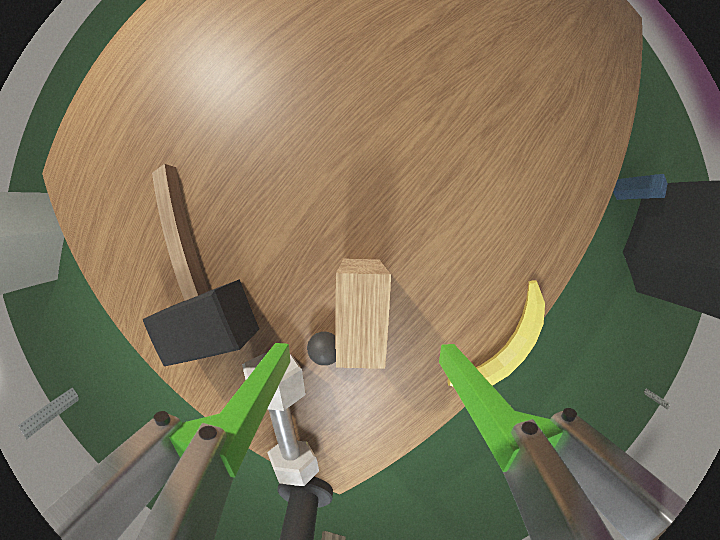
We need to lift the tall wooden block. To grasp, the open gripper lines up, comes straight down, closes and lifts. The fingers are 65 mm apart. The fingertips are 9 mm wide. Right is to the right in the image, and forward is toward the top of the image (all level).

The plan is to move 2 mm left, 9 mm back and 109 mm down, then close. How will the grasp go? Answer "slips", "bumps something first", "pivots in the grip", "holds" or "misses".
holds

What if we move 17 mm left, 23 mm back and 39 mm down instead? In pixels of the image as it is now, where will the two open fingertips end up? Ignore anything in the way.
(282, 355) and (389, 359)

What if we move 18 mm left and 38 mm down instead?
(277, 321) and (390, 324)
